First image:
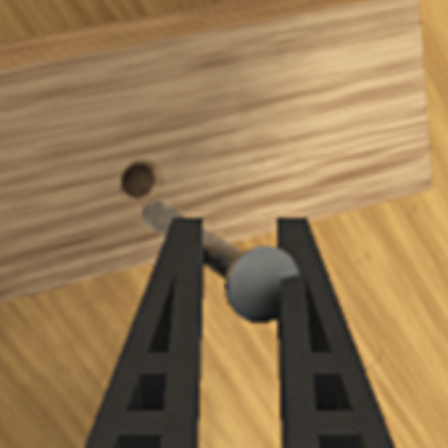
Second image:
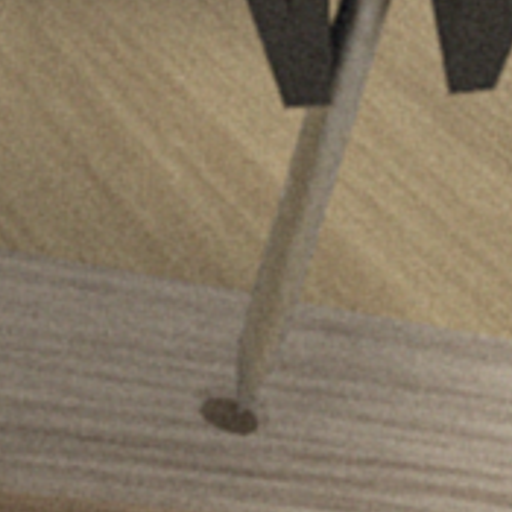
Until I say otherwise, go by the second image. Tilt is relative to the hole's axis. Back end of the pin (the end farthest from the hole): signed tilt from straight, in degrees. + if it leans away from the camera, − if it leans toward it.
4°
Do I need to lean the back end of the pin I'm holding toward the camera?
Yes.
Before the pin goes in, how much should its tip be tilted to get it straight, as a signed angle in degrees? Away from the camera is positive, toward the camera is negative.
+4°
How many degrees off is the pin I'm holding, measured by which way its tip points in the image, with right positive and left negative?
4°
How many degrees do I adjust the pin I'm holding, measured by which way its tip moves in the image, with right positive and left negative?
-4°
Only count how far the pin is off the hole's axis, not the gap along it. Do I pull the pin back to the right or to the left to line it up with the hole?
left
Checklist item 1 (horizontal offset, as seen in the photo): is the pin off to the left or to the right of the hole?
Right
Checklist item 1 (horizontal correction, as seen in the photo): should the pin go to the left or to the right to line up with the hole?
Left
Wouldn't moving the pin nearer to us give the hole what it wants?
No
